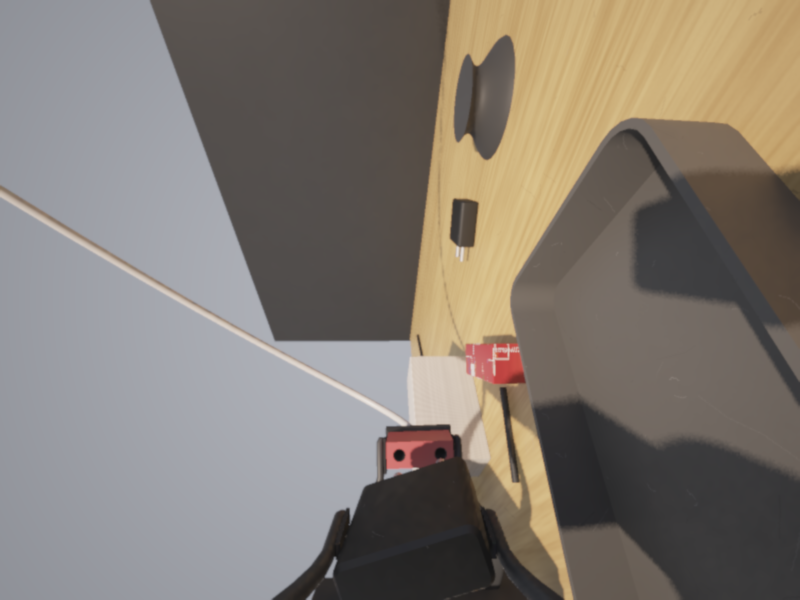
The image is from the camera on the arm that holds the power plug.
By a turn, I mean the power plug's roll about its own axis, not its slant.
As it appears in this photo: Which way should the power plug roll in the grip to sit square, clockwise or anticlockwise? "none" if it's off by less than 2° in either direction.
clockwise
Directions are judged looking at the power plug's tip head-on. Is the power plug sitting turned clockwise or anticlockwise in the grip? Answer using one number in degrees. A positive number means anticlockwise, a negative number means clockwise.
-18
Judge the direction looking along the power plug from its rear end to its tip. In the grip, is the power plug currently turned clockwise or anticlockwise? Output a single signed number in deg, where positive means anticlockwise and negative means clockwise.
18
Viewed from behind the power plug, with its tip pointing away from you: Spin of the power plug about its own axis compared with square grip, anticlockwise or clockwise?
anticlockwise
